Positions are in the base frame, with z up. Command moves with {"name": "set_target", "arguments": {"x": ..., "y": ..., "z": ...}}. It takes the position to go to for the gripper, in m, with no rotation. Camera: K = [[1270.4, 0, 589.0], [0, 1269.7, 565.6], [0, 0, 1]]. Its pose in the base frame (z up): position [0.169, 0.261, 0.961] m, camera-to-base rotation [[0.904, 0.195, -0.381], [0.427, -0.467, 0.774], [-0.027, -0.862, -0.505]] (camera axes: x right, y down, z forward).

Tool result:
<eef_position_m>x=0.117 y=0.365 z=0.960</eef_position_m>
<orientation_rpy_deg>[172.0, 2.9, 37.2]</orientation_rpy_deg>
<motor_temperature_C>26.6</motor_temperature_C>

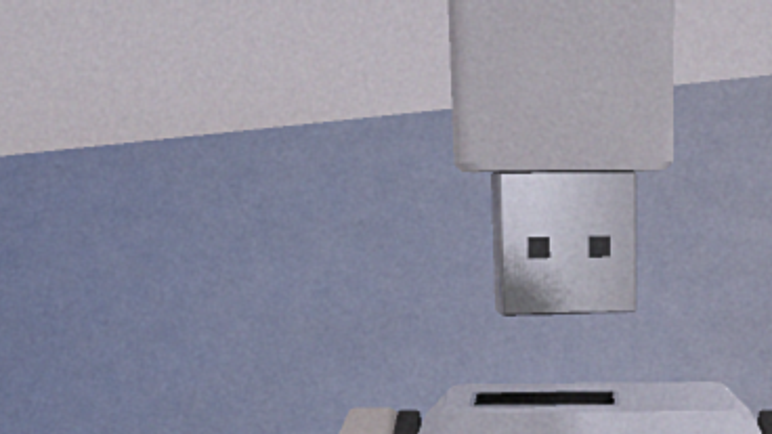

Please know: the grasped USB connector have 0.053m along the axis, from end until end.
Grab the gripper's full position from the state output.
x=0.117 y=0.365 z=0.960
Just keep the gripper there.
{"name": "set_target", "arguments": {"x": 0.117, "y": 0.365, "z": 0.960}}
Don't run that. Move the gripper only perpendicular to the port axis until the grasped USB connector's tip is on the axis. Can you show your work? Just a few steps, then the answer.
Now at x=0.117 y=0.365 z=0.960
Move by x=-0.001 y=-0.003 z=0.000
x: 0.117 - 0.001 = 0.116
y: 0.365 - 0.003 = 0.362
z: 0.960 + 0.000 = 0.960
Final answer: {"name": "set_target", "arguments": {"x": 0.116, "y": 0.362, "z": 0.960}}
